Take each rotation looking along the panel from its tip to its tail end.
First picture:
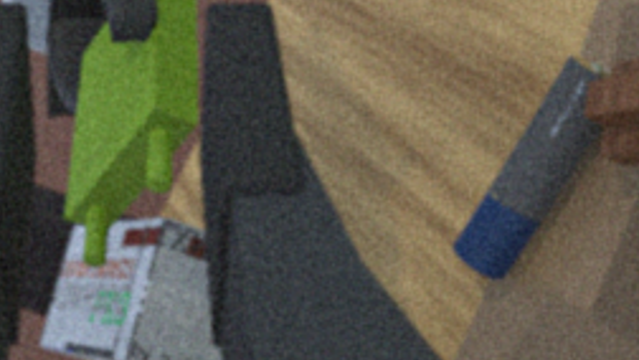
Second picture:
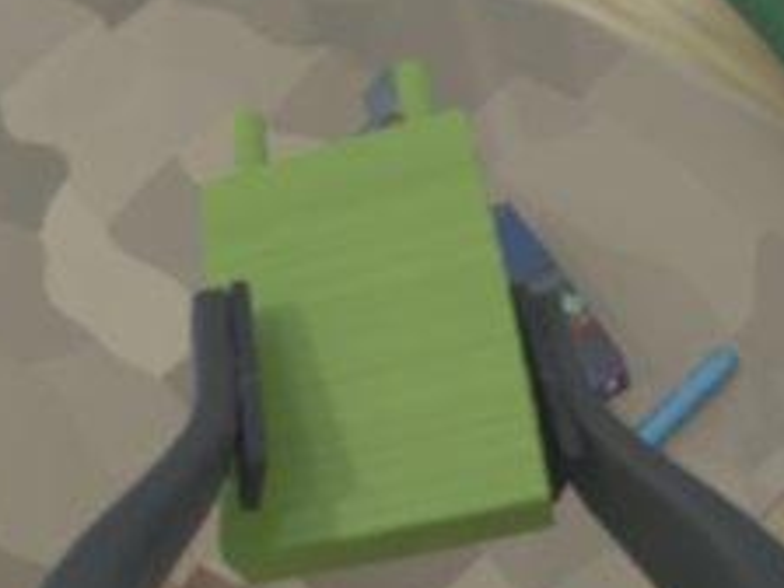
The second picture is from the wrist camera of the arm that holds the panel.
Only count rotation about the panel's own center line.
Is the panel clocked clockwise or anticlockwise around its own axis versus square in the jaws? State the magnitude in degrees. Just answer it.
26° clockwise
